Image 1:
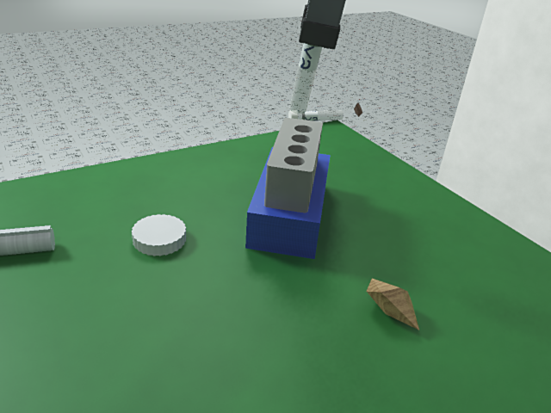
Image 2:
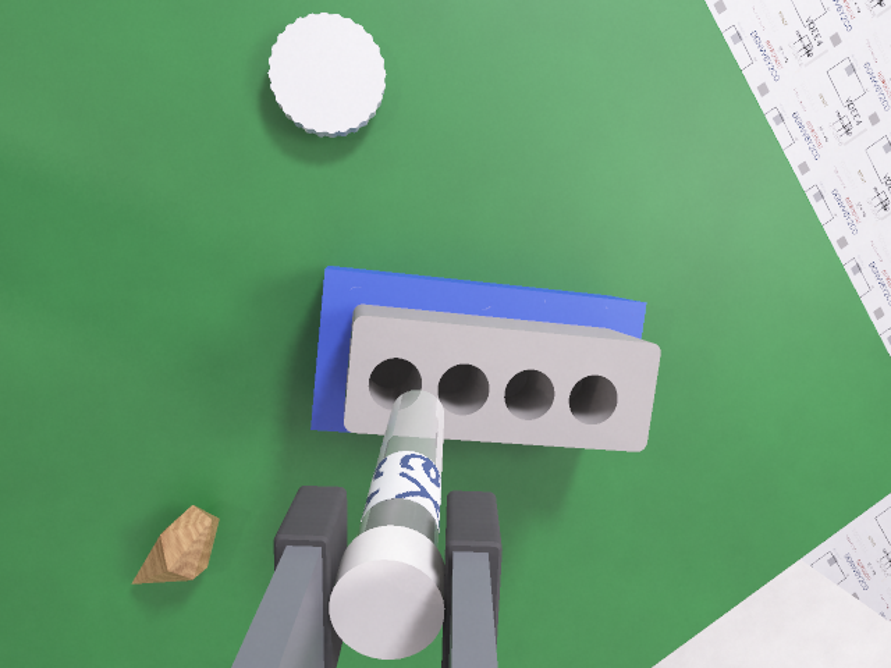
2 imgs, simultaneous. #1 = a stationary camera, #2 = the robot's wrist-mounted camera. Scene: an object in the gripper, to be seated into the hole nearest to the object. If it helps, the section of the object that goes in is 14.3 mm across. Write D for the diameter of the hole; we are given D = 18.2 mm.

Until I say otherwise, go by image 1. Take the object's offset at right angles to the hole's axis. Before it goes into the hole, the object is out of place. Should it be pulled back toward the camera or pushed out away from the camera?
Pulled back

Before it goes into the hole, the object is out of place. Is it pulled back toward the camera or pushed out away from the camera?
Pushed out

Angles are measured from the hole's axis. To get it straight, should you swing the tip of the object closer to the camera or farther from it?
closer

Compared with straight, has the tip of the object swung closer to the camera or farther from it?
farther

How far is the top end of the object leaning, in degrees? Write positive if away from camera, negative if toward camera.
-9°

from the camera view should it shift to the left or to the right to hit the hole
to the right

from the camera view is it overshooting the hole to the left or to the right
to the left

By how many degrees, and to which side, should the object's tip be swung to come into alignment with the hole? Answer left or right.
7 degrees, right

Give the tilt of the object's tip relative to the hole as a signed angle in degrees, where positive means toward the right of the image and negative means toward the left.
-7°
